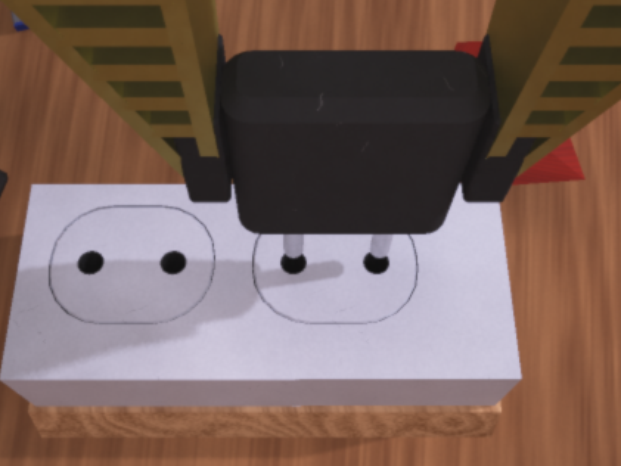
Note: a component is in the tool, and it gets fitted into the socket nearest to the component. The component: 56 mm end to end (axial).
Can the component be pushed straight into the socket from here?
Yes. It's lined up and straight, so slide it straight in.
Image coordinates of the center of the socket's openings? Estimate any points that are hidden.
[334, 262]
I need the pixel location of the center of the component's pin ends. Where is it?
[336, 250]
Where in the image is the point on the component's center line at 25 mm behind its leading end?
[343, 188]
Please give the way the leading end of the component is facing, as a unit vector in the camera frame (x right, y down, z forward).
[0.00, 0.38, 0.93]
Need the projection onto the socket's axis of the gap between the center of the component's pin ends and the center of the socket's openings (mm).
6.2
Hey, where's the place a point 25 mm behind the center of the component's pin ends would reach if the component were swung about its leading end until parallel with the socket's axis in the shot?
[343, 188]
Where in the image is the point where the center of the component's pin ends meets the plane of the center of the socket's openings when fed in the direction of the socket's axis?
[334, 262]
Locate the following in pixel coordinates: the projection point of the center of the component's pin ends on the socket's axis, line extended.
[336, 249]
